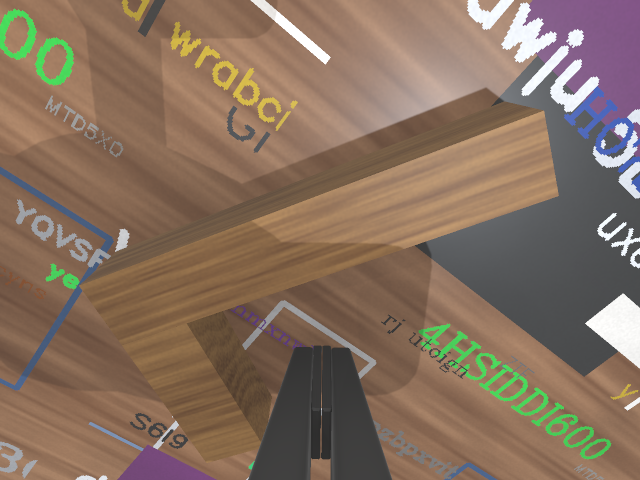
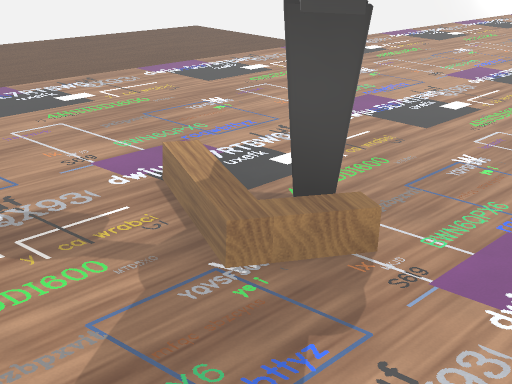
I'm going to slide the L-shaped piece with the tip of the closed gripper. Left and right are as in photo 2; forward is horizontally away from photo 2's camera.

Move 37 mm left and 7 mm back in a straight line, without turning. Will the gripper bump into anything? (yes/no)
yes
